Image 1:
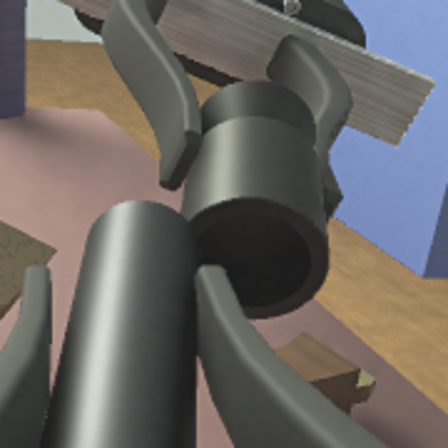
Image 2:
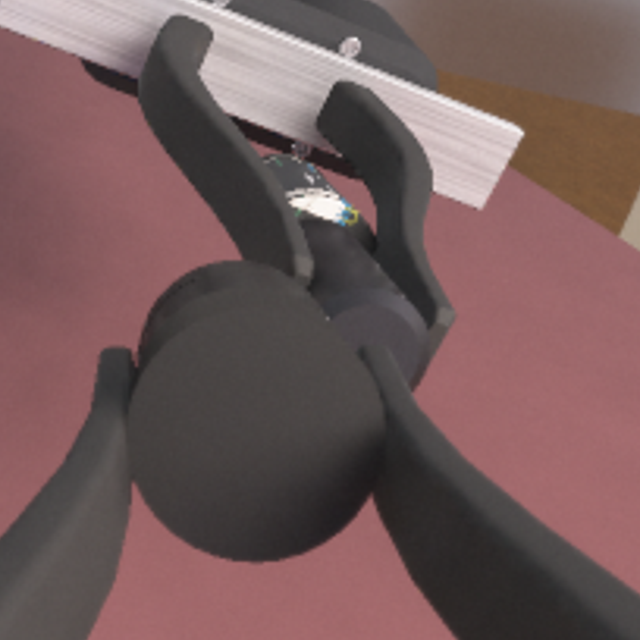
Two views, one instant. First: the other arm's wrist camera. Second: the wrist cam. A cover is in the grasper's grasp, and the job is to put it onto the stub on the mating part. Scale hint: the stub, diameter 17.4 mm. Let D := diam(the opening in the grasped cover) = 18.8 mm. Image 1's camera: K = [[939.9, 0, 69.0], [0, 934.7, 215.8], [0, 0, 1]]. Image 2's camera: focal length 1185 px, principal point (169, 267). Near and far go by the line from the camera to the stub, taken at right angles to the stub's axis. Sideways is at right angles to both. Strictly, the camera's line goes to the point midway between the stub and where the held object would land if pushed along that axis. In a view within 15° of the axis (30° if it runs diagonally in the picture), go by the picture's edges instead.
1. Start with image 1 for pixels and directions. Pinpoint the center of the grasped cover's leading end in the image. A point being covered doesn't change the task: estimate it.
(250, 262)

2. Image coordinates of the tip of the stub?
(143, 244)

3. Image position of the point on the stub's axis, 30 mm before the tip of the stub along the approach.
(153, 161)

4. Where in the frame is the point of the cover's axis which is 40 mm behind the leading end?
(253, 140)

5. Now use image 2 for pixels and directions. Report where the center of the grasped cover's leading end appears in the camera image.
(235, 355)

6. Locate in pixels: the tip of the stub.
(367, 355)

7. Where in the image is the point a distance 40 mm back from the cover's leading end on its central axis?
(254, 430)

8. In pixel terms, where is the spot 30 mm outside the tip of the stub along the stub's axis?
(412, 431)

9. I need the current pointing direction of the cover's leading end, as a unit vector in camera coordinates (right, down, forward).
[0.01, -0.10, 0.99]

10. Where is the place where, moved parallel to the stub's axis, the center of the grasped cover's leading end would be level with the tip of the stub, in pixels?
(233, 345)

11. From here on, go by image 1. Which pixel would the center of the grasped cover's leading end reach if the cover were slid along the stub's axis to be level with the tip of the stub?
(251, 279)

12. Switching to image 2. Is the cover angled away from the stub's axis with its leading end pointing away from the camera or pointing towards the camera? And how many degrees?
Away, 5 degrees

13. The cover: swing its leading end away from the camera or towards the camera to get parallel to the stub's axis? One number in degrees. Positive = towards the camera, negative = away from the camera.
5

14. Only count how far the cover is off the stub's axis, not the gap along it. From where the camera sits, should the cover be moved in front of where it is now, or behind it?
behind

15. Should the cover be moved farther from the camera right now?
Yes

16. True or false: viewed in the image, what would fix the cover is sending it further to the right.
True

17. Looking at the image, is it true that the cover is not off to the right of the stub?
Yes
